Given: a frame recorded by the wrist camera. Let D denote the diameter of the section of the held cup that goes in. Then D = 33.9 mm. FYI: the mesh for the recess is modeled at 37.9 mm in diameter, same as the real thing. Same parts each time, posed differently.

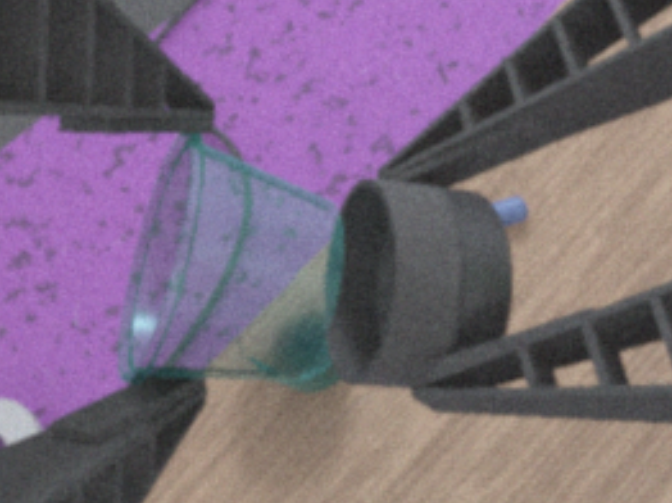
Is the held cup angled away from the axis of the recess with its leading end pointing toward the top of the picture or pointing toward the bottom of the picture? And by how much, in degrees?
down, 8°
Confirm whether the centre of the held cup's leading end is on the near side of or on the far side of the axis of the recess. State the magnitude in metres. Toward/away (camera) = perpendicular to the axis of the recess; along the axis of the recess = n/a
near side, 0.0102 m
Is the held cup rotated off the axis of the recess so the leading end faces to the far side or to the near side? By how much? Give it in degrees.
far side, 2°
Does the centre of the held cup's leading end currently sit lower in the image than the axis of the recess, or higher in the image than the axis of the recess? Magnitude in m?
lower, 0.0027 m
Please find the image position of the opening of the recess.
(356, 279)
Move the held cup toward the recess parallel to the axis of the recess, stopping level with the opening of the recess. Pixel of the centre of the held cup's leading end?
(373, 295)
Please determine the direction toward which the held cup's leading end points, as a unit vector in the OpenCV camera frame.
[0.93, 0.26, 0.25]

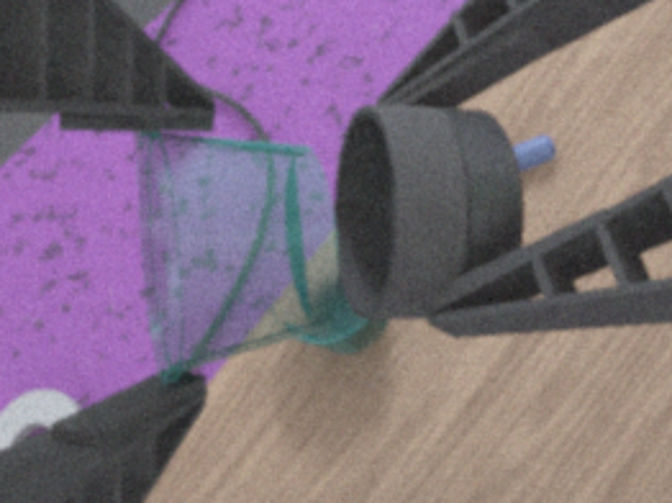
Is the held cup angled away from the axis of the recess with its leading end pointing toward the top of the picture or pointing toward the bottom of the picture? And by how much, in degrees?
up, 6°
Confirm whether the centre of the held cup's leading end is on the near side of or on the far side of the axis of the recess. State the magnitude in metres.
near side, 0.0040 m
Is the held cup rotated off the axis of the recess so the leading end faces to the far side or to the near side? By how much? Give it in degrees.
far side, 1°
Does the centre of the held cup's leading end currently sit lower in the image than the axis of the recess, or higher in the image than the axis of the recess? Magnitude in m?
lower, 0.0048 m
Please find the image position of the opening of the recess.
(362, 211)
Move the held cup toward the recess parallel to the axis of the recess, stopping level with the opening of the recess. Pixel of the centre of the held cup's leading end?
(368, 237)
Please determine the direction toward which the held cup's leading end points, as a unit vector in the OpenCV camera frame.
[0.97, -0.07, 0.23]

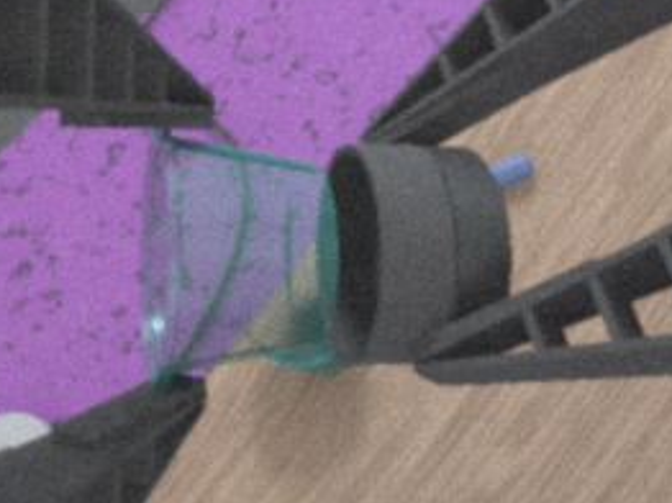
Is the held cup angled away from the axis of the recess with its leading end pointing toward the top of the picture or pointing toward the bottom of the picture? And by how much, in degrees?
0°
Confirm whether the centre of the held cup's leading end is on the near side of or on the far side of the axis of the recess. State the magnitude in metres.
0.0000 m
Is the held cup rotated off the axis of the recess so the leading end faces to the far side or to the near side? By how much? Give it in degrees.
0°
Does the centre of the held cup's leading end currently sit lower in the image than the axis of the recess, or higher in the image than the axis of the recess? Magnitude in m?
0.0000 m
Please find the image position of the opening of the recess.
(345, 253)
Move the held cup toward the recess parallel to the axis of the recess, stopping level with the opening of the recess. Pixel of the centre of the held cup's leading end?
(345, 253)
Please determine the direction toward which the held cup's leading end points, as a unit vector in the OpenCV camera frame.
[0.97, 0.03, 0.23]

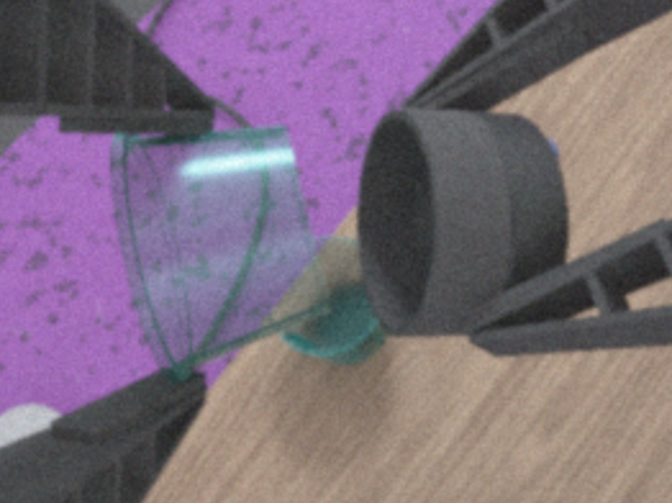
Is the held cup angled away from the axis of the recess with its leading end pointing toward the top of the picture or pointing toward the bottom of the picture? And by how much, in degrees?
up, 14°
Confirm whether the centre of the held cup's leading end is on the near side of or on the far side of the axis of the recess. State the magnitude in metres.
far side, 0.0022 m
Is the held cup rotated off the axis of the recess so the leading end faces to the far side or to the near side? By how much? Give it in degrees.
near side, 16°
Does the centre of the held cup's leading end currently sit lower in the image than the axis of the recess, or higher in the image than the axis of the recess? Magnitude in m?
higher, 0.0008 m
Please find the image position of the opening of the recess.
(392, 222)
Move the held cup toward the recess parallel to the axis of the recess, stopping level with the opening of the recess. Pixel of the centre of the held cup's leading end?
(388, 217)
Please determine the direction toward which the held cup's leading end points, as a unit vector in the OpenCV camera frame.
[0.97, -0.24, -0.02]

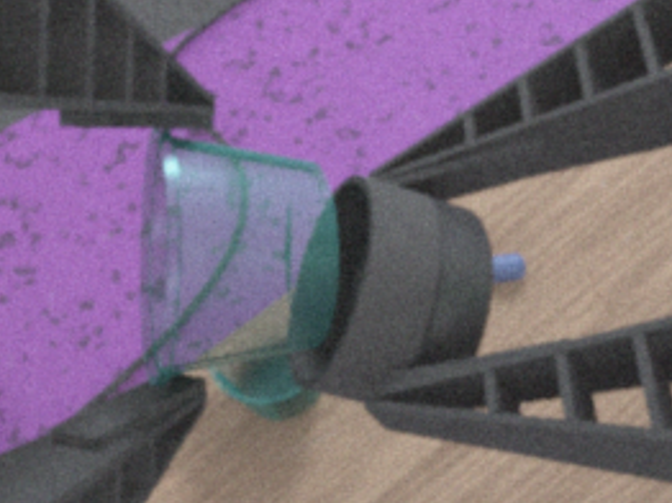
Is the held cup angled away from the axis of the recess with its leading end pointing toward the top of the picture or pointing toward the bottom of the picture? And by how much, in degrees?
up, 15°
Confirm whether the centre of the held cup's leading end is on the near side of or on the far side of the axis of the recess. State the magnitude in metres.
near side, 0.0022 m
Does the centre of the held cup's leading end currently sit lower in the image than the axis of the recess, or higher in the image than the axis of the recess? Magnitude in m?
higher, 0.0037 m
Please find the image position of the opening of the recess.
(327, 278)
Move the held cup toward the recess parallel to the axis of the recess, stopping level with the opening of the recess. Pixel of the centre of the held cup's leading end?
(335, 260)
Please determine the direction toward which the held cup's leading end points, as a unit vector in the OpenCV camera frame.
[0.97, 0.03, 0.23]

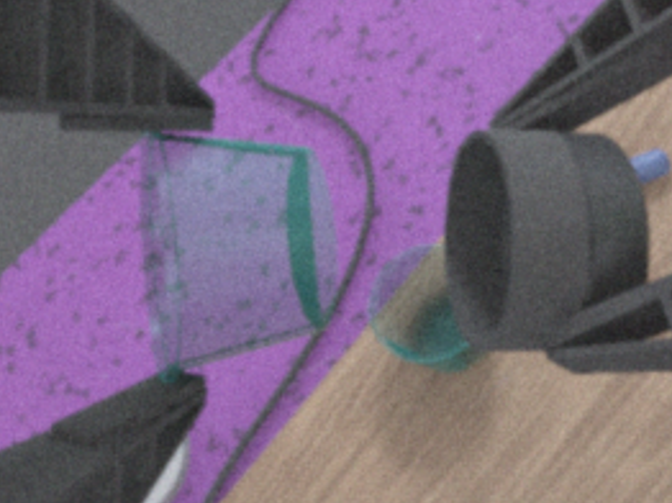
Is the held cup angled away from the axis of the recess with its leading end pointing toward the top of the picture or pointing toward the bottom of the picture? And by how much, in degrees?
up, 6°
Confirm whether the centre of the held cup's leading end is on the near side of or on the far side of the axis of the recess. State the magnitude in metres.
far side, 0.0021 m
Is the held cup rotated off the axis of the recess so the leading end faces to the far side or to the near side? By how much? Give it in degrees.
far side, 6°
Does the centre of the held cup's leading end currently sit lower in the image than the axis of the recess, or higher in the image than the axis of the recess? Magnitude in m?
lower, 0.0004 m
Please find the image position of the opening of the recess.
(475, 239)
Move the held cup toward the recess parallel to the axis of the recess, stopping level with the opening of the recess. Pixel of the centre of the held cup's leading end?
(471, 241)
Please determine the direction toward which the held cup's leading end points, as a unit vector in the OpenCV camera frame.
[0.97, -0.06, 0.22]

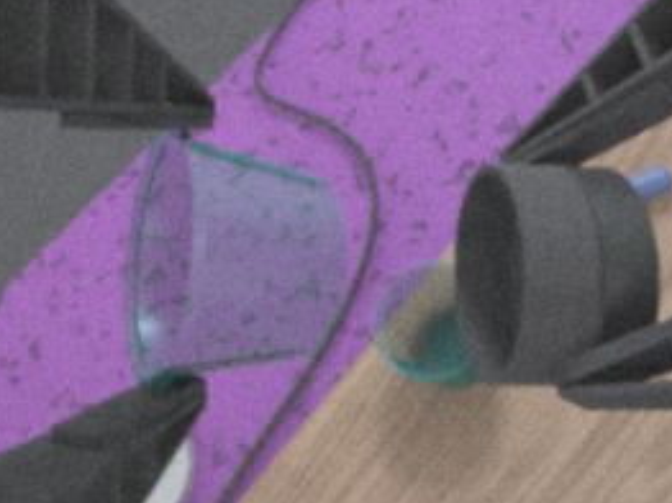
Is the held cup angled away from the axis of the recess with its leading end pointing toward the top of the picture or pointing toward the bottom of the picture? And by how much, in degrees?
down, 3°
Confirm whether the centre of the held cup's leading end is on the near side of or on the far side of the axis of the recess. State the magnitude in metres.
far side, 0.0044 m
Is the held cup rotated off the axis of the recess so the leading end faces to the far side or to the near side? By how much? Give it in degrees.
far side, 15°
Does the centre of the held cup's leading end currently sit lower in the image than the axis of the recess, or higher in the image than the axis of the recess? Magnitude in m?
higher, 0.0008 m
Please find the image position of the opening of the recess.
(486, 273)
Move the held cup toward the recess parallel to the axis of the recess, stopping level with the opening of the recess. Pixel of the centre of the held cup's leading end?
(478, 268)
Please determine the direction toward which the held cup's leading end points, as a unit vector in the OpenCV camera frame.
[0.93, 0.12, 0.36]

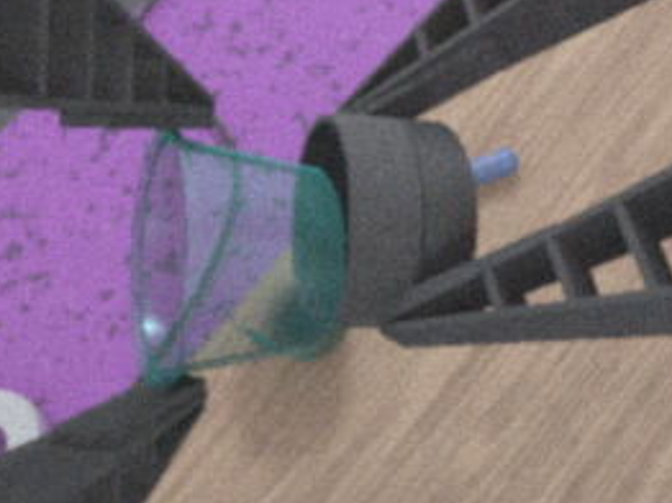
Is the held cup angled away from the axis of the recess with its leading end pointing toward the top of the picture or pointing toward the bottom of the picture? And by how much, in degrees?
0°
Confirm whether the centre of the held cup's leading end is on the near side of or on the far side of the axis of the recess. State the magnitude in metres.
near side, 0.0030 m
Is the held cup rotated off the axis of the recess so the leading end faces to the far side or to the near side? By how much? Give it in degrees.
far side, 6°
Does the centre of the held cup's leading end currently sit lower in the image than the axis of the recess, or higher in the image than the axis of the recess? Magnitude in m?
lower, 0.0073 m
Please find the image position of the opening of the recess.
(318, 219)
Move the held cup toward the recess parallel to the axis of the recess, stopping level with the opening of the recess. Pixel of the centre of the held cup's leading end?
(321, 258)
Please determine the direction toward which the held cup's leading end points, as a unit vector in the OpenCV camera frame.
[0.94, 0.06, 0.33]
